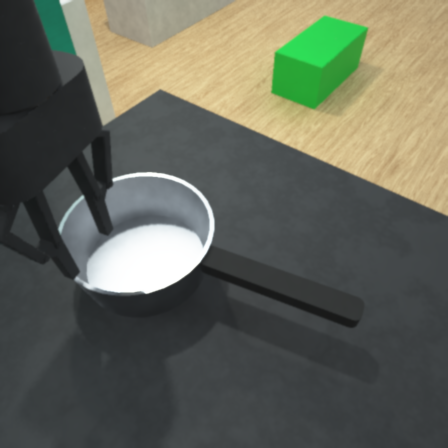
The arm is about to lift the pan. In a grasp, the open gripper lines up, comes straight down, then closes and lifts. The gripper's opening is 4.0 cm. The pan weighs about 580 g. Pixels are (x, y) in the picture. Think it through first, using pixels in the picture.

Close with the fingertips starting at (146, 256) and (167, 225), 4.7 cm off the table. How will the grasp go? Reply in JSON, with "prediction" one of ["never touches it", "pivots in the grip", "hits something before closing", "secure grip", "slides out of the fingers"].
Way in: clear.
Between the pads: nothing. They close 3.9 cm to the side of it.
Answer: {"prediction": "never touches it"}
